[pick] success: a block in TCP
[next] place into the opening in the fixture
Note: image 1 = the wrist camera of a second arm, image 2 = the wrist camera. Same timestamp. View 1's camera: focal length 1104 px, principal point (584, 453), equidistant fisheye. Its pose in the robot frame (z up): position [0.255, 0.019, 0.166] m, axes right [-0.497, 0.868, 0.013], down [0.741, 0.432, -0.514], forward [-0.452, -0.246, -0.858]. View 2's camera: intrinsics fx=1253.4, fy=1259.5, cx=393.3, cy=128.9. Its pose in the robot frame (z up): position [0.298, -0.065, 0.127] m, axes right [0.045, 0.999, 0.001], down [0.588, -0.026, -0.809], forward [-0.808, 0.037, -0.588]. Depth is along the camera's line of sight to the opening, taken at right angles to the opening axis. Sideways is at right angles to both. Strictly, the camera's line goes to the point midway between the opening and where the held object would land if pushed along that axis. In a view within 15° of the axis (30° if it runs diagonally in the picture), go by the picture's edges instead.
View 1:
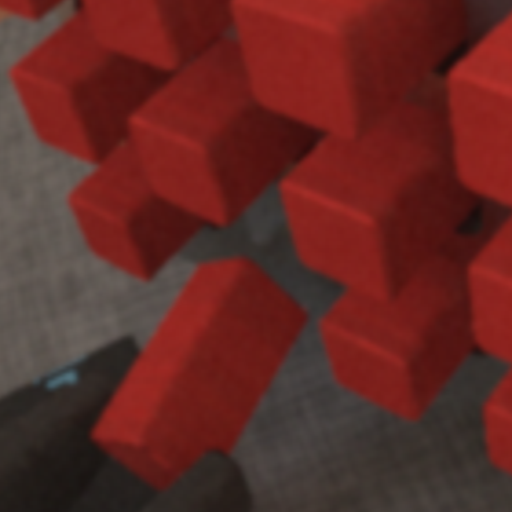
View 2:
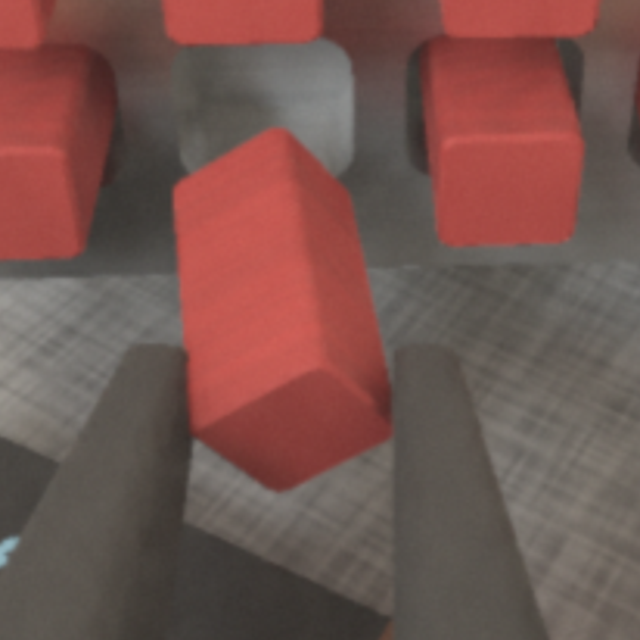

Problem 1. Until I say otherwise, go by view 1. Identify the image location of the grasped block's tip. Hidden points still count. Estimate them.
(254, 289)

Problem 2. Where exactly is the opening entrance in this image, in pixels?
(291, 230)

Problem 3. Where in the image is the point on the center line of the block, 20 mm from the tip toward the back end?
(188, 396)

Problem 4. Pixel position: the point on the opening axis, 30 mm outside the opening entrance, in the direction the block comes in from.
(164, 369)

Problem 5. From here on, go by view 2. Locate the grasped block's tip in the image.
(262, 191)

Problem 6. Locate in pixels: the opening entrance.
(264, 113)

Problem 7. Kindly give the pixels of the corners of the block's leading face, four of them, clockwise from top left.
(173, 186), (279, 123), (348, 196), (247, 254)

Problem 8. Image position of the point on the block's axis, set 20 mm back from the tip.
(283, 330)

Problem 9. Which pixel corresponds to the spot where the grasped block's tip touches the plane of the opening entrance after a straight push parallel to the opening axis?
(266, 137)

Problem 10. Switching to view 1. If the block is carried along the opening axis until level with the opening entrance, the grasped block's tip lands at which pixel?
(295, 245)

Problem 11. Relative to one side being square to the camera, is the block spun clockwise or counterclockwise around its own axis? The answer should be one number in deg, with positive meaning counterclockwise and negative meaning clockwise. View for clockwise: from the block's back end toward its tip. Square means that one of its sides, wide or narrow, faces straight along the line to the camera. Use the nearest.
-26

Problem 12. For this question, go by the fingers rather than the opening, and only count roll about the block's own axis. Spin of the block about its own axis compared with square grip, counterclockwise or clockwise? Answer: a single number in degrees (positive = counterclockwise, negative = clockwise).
+31

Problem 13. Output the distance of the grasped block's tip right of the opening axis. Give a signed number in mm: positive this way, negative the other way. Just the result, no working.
+2.0

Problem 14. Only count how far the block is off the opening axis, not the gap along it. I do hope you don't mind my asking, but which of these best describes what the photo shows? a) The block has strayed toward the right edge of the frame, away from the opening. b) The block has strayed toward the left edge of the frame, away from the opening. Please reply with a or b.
a

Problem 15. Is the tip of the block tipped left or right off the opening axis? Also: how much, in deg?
9° left

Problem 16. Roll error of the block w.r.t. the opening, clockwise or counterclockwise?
Counterclockwise

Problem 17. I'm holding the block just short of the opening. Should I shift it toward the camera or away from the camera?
I should shift it toward the camera.

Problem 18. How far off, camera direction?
2.7 mm too far from the camera.

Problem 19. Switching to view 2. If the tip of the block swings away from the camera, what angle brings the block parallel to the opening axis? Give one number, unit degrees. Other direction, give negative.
+5

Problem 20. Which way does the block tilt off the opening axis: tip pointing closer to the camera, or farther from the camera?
Closer
